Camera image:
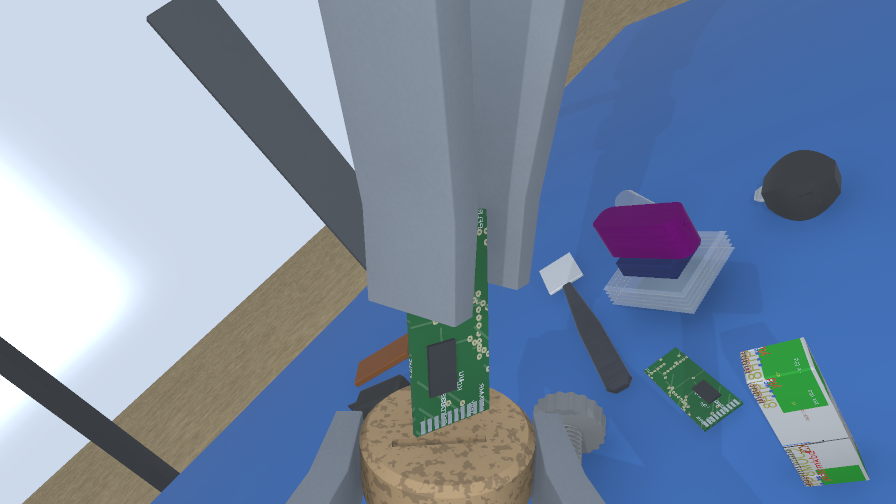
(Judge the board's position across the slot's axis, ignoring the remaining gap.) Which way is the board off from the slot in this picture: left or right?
right

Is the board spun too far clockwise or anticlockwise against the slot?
anticlockwise

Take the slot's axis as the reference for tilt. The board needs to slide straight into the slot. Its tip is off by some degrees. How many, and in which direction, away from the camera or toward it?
6 degrees, toward the camera.

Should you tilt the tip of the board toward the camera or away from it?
away

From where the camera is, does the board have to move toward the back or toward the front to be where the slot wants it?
front

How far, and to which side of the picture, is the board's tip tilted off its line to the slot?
2° to the right

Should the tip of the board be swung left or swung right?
It should be swung left.

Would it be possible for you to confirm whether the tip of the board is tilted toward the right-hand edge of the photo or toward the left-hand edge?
It is tilted toward the right-hand edge.

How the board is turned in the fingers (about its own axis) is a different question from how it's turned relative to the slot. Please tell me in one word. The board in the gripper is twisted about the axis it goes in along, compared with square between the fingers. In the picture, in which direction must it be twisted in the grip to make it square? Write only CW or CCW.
CCW

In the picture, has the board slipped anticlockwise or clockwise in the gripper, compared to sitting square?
clockwise

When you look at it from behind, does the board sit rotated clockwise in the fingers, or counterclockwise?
clockwise
